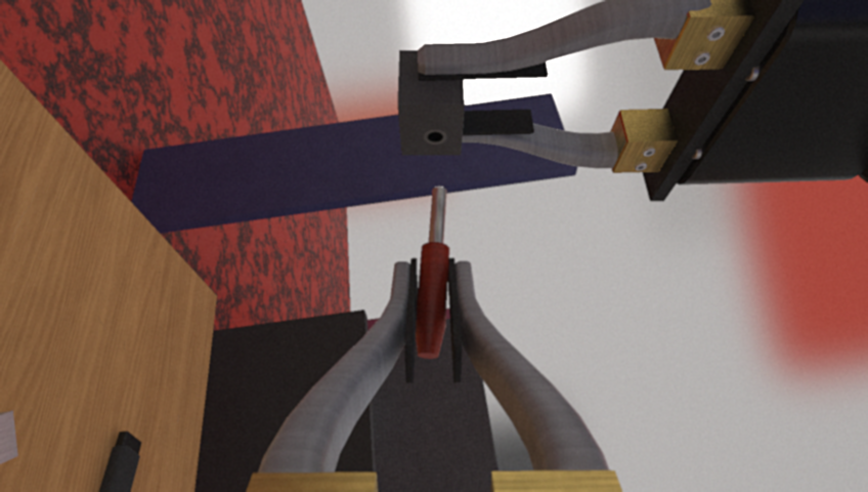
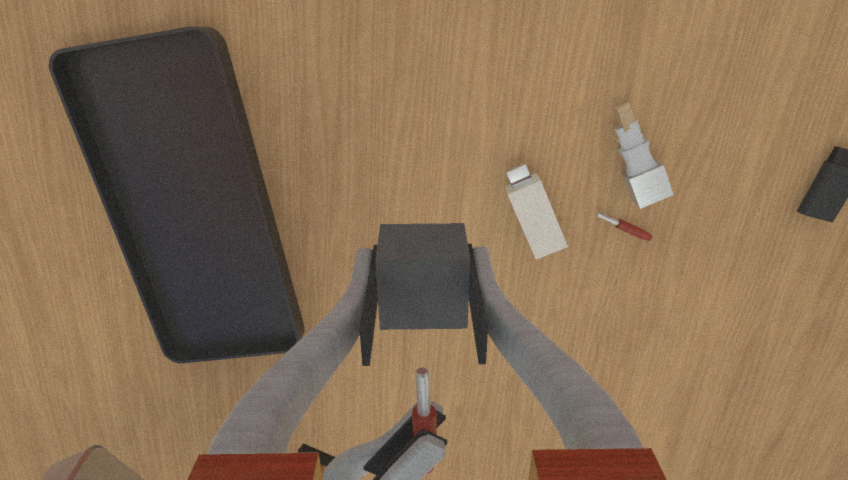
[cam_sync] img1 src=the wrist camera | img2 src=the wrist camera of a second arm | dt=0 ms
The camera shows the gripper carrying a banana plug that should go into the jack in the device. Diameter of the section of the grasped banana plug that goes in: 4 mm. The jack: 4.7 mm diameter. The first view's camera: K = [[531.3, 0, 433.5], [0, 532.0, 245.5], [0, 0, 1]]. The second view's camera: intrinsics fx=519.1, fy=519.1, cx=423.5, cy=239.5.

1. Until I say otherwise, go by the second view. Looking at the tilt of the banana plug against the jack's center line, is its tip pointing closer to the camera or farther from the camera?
closer
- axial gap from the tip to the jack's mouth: 20.5 mm
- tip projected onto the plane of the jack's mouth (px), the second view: [421, 312]
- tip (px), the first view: [439, 189]
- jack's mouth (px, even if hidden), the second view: [432, 310]
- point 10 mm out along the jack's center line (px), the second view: [432, 339]
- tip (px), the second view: [422, 371]
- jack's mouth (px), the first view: [435, 136]
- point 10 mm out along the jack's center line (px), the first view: [435, 164]
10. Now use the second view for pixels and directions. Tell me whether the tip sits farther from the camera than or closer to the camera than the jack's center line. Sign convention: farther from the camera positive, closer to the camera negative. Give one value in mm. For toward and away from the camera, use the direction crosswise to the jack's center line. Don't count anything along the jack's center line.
-1.1
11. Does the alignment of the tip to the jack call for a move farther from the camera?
yes
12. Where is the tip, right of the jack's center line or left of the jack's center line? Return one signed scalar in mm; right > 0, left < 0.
-3.0
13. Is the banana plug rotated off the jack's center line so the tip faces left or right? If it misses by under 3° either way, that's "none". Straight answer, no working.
none
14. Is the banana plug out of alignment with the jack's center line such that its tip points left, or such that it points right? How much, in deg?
1° left
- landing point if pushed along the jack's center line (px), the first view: [438, 130]
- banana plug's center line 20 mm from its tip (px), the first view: [435, 255]
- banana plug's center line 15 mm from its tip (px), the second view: [423, 405]
